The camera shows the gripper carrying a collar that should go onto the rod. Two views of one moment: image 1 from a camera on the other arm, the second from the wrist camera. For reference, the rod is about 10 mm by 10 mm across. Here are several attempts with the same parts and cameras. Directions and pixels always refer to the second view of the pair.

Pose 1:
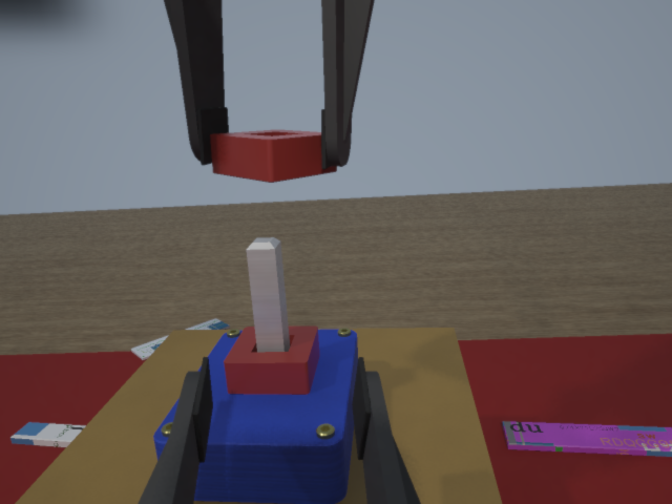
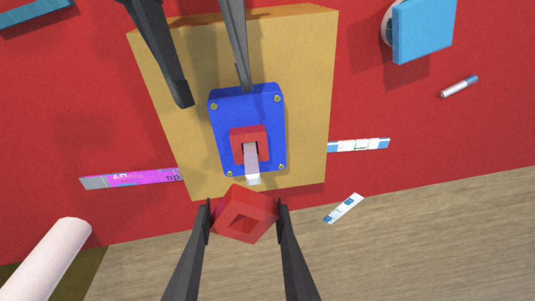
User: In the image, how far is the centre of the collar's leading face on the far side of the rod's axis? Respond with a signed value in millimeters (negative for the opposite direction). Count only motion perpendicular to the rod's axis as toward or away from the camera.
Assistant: -2
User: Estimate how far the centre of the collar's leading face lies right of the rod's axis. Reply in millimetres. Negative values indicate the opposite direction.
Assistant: -7
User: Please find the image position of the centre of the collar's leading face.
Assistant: (244, 206)
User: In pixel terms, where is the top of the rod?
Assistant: (253, 181)

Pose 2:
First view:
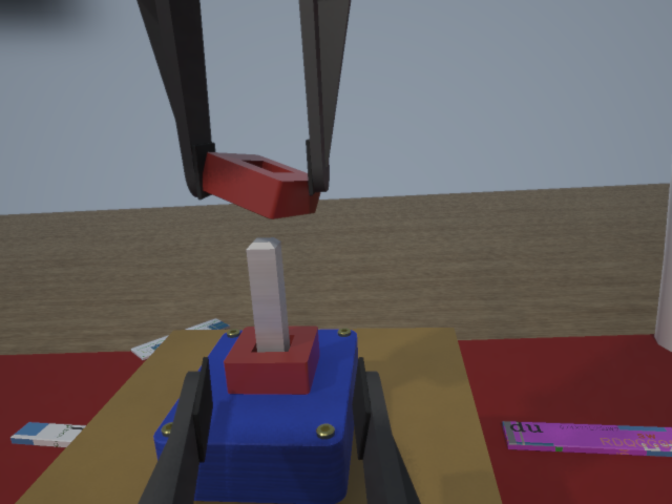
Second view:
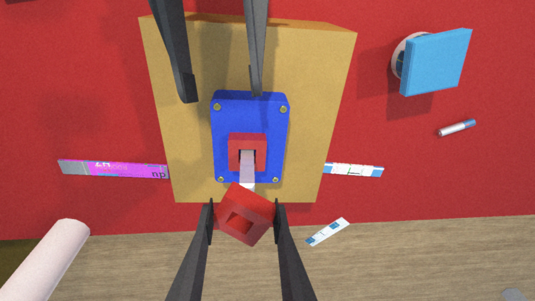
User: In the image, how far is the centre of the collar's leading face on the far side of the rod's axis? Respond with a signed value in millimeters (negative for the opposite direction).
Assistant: 0
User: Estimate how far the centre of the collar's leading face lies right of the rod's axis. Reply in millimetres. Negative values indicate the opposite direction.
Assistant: 0
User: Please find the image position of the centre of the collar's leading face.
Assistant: (246, 207)
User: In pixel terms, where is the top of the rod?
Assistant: (246, 191)

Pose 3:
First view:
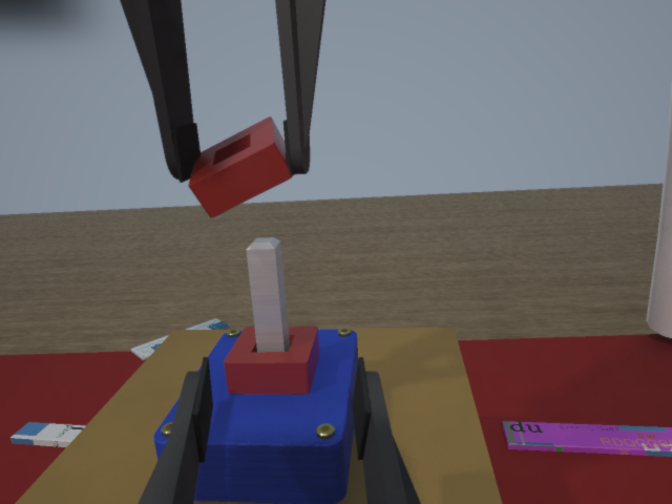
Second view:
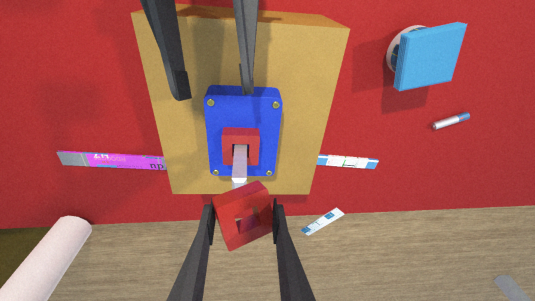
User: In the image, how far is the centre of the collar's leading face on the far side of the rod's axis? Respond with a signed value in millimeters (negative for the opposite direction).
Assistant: -1
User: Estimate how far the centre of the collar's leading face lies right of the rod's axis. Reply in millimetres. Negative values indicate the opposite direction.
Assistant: 2
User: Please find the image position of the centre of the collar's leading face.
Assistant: (240, 209)
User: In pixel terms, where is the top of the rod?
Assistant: (239, 185)

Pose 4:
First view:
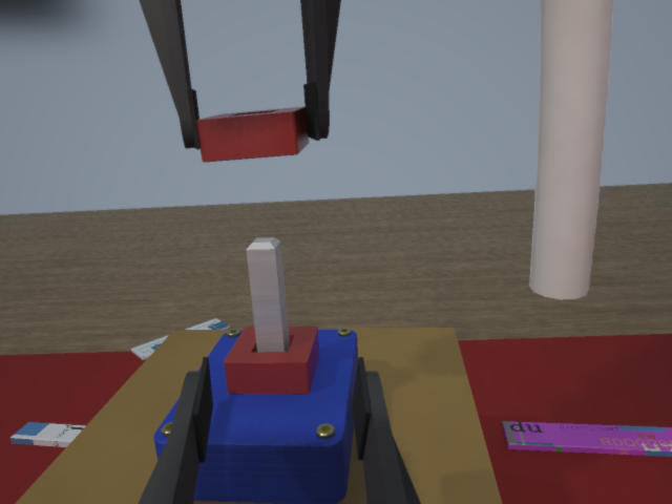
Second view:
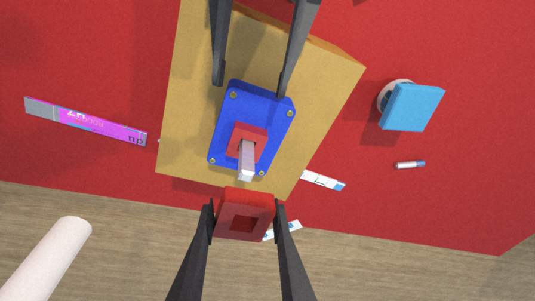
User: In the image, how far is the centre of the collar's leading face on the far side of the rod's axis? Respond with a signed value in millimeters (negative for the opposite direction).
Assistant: -4
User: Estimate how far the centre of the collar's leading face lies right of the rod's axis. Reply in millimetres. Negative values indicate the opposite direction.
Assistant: -1
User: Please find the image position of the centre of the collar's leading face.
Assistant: (243, 207)
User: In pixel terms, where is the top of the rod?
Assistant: (246, 177)
